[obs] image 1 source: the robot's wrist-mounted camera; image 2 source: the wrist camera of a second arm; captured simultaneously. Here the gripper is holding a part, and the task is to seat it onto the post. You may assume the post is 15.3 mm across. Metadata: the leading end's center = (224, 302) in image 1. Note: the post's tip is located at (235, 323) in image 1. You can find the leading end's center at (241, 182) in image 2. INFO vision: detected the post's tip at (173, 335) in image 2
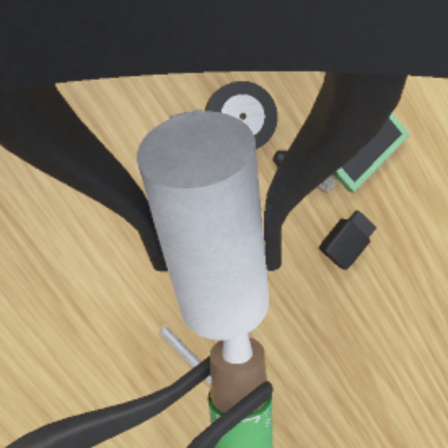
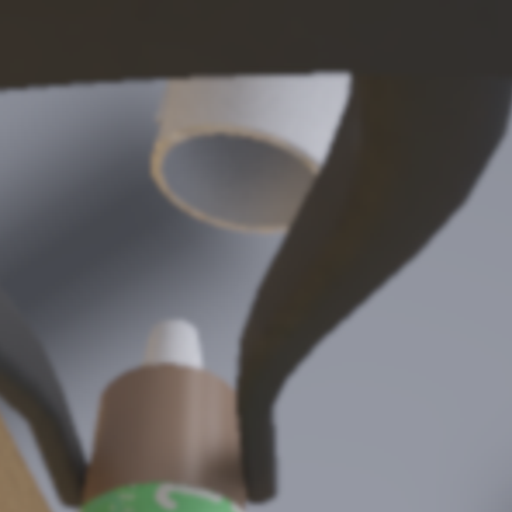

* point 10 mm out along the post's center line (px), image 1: (233, 289)
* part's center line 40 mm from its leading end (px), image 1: (198, 164)
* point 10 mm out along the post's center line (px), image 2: (178, 266)
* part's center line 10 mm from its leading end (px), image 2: (260, 109)
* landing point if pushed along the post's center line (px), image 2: (239, 277)
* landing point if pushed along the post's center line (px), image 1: (227, 352)

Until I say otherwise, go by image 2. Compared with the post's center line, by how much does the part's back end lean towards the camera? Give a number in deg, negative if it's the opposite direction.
15

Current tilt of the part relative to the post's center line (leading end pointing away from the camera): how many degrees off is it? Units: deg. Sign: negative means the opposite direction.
15

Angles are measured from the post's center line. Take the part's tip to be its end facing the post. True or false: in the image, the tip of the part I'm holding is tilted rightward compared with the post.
False

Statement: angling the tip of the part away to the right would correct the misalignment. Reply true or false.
true

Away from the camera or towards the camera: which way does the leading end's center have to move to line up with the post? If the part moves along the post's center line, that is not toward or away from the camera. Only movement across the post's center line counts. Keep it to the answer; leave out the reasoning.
away

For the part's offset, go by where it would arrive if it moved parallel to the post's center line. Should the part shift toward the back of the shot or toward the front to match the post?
Toward the back

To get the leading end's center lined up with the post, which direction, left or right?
left

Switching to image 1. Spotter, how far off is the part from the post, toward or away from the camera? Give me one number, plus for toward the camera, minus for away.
+10 mm

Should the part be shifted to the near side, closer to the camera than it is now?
No

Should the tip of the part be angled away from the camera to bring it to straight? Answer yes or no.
no

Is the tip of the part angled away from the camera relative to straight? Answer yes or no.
yes
